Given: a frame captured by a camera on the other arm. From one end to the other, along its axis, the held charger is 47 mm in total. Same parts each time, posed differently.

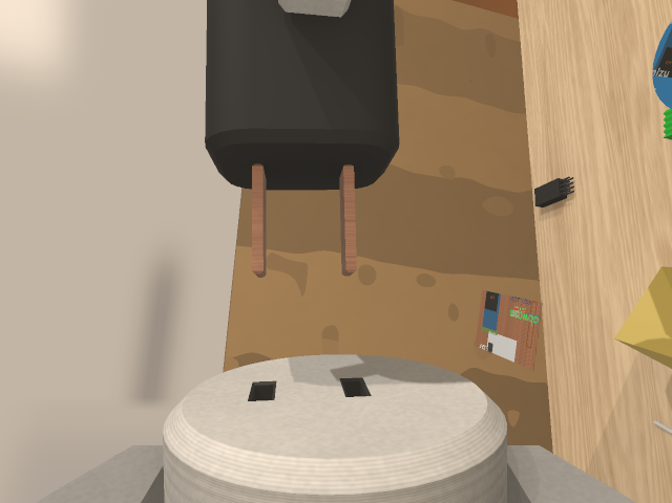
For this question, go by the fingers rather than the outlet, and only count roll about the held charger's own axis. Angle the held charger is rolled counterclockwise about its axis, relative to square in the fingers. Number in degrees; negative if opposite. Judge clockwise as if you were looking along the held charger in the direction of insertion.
-6

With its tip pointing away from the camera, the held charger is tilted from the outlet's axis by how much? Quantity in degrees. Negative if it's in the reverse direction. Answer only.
-10
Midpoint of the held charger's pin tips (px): (304, 275)
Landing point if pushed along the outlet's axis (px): (306, 383)

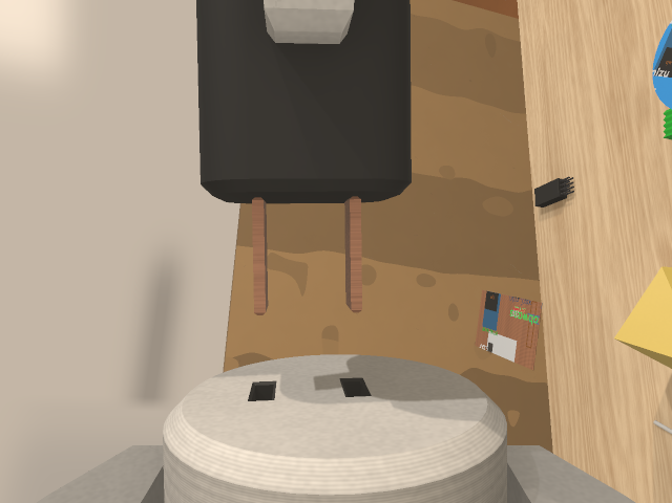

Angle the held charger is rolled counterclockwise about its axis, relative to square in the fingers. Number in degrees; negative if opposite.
0

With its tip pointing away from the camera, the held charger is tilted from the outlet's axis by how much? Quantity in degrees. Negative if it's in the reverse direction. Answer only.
0
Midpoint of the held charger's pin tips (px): (307, 310)
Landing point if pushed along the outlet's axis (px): (309, 388)

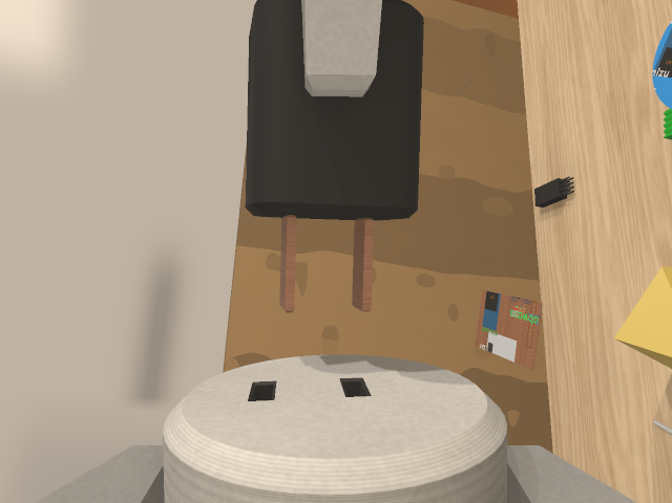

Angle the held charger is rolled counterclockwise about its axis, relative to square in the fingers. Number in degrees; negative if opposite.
9

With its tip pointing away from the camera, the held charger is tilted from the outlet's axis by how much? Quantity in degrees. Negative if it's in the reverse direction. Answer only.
0
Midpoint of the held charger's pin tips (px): (324, 309)
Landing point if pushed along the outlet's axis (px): (325, 361)
